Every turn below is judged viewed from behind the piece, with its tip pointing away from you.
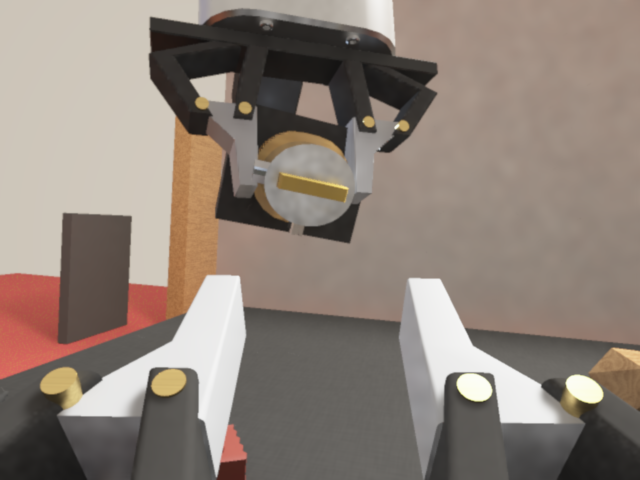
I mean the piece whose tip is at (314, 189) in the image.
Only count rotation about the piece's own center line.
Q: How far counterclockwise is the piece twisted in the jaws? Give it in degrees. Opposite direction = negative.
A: 8
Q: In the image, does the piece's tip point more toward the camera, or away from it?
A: Toward
